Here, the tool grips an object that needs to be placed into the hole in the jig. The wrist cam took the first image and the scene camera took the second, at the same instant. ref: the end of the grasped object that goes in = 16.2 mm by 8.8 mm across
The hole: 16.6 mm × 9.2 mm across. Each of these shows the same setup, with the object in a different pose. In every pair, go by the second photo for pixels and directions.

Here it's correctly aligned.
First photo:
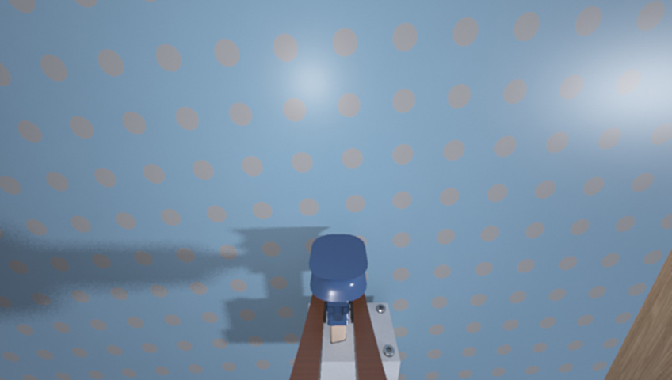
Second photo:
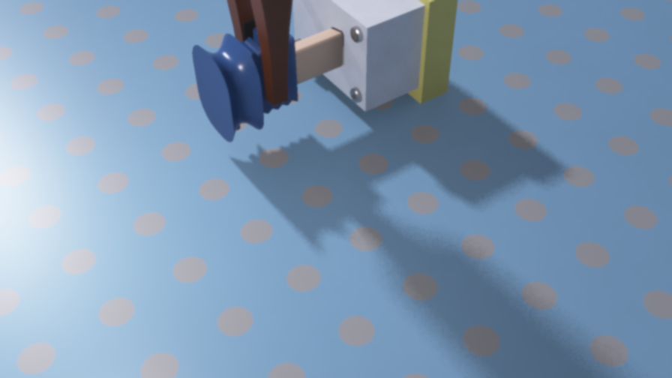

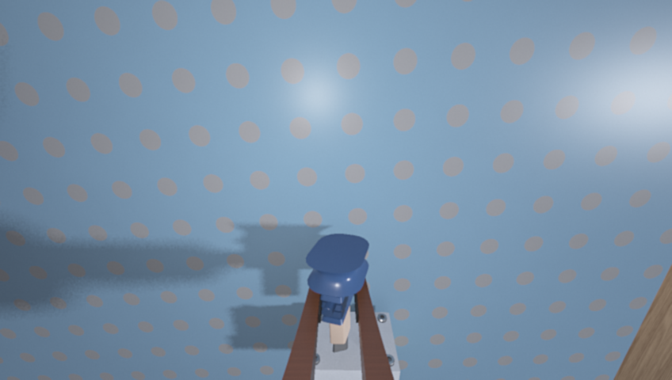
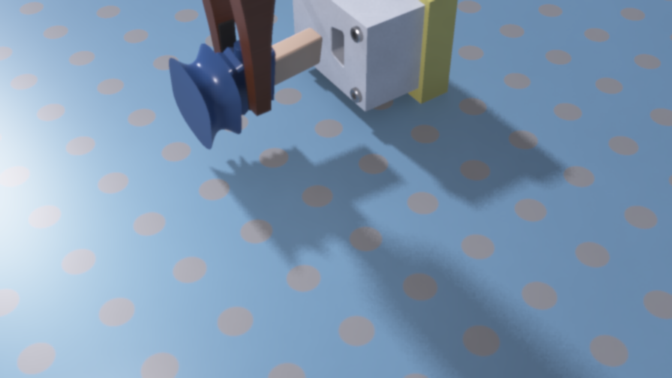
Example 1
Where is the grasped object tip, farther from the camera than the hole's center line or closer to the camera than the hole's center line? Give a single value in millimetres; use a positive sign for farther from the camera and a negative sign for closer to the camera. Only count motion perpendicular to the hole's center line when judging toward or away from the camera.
-3
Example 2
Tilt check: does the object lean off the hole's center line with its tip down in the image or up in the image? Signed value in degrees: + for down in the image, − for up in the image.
-4
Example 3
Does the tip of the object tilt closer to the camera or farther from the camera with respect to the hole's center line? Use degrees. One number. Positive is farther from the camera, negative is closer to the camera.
-1
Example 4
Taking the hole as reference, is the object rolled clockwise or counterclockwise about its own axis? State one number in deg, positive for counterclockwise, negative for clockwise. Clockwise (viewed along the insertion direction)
-16
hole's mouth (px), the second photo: (337, 45)

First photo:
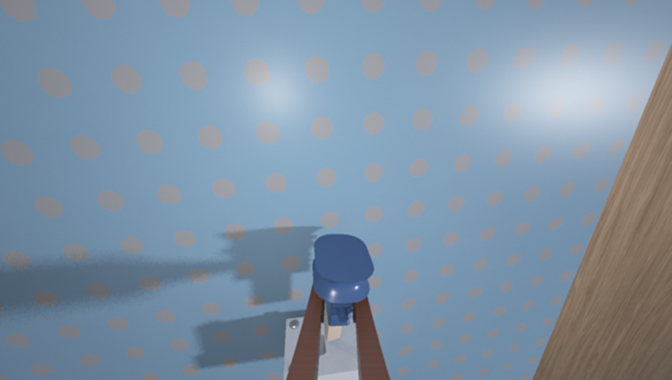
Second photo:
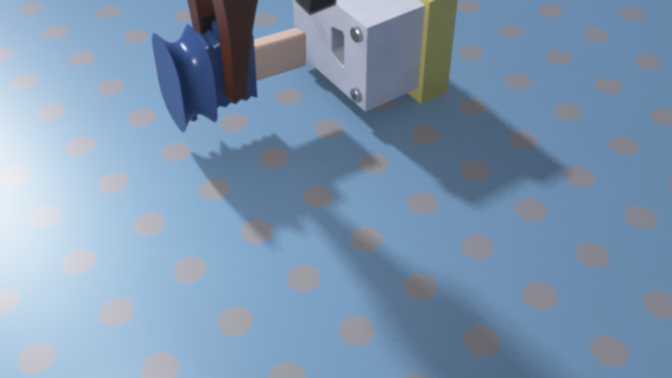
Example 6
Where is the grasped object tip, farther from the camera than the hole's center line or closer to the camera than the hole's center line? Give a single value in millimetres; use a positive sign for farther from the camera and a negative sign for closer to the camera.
6
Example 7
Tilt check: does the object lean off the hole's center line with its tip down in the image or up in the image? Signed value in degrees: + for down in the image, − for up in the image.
4
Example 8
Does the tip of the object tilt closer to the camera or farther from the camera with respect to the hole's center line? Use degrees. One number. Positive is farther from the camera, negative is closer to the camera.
-3
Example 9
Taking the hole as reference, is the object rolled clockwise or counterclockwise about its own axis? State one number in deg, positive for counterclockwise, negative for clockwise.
-1
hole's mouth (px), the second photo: (337, 45)

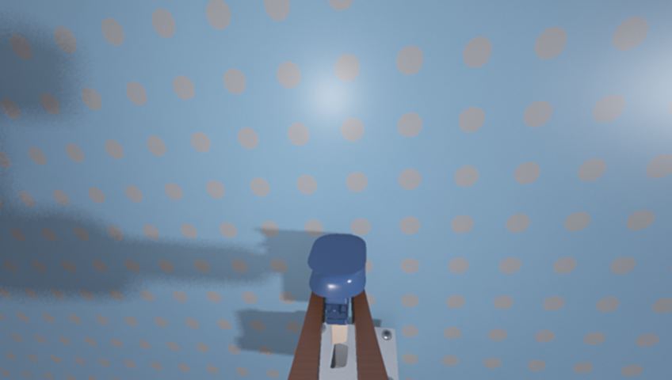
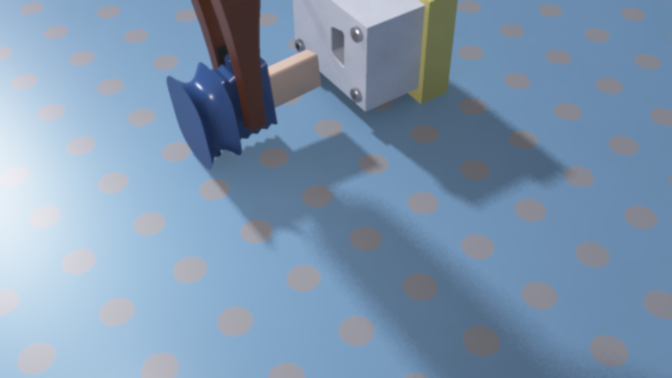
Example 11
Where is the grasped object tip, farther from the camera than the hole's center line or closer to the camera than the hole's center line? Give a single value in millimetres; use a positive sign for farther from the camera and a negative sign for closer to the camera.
3
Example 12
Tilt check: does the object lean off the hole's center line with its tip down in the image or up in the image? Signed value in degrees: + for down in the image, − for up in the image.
-3
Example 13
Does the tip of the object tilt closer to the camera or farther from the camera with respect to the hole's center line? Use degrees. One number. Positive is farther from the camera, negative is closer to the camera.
-2
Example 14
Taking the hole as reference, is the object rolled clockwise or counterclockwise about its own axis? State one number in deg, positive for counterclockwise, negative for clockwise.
2
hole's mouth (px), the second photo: (337, 45)

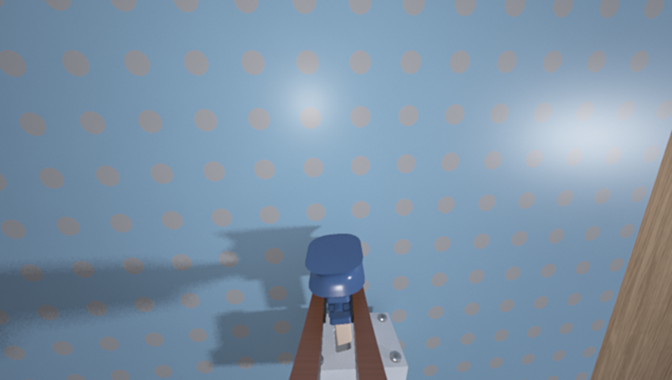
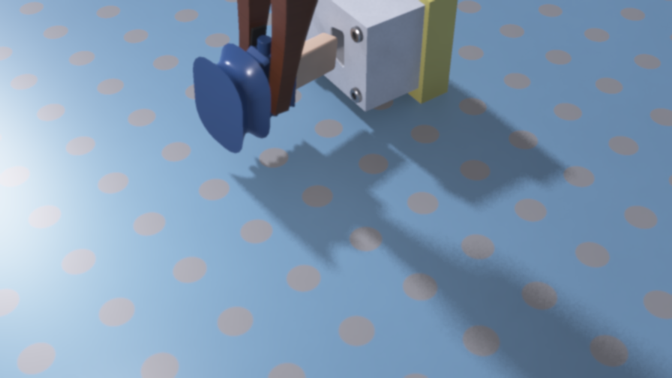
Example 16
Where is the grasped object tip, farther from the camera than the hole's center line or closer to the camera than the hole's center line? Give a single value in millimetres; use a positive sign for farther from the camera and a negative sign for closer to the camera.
2
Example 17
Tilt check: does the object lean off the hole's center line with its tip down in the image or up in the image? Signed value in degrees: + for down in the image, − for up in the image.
-4
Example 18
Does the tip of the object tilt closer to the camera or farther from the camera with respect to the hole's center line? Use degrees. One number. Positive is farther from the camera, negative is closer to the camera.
9
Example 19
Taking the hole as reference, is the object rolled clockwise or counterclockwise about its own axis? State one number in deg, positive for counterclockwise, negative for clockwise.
-5
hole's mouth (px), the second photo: (337, 45)

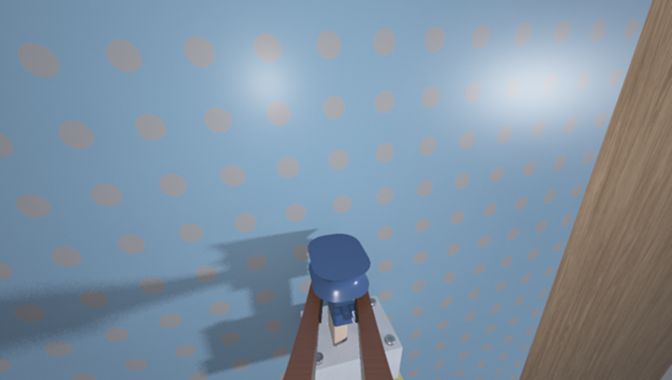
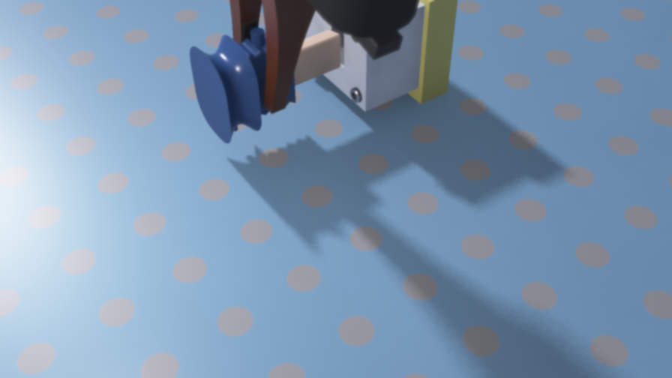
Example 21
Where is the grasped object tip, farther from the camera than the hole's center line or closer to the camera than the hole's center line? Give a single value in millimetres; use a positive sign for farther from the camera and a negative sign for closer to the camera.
0
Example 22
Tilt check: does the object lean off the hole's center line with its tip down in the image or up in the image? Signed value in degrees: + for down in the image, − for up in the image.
0
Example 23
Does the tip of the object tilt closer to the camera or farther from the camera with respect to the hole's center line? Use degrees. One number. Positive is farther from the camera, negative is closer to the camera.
0
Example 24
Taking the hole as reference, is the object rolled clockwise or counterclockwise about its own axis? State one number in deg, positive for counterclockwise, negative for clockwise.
0
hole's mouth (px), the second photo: (337, 45)
